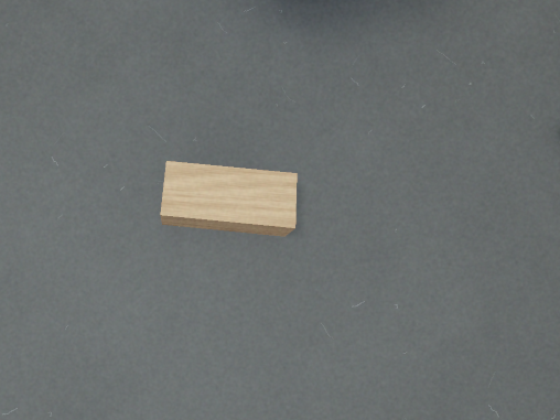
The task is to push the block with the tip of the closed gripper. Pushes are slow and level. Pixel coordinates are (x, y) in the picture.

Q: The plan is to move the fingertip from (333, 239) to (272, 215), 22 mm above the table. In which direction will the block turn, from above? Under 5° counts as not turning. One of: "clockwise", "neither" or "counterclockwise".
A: neither
